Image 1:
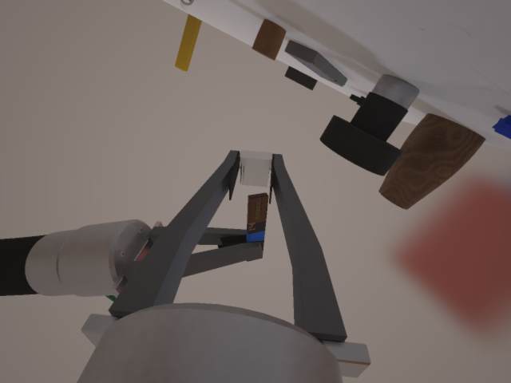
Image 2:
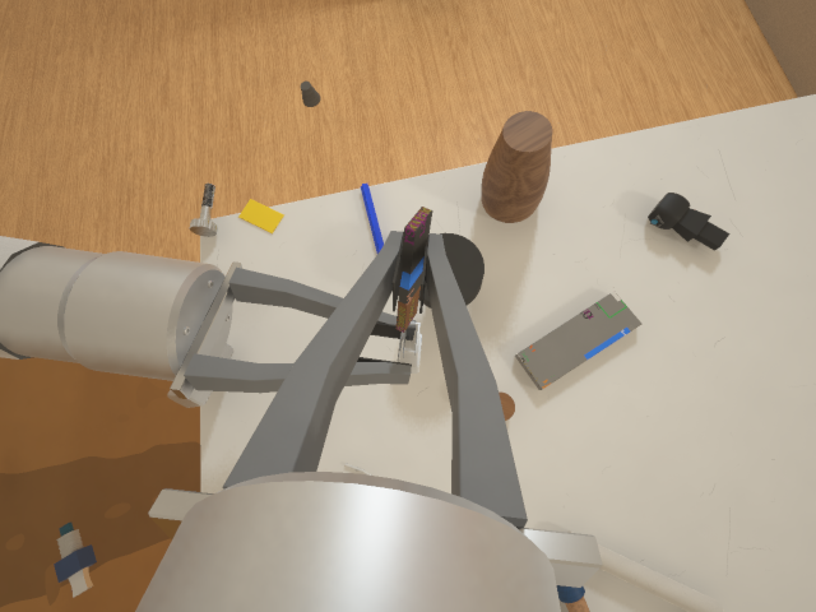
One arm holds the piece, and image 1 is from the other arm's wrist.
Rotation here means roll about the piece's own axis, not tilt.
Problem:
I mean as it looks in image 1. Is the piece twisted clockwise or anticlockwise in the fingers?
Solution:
anticlockwise
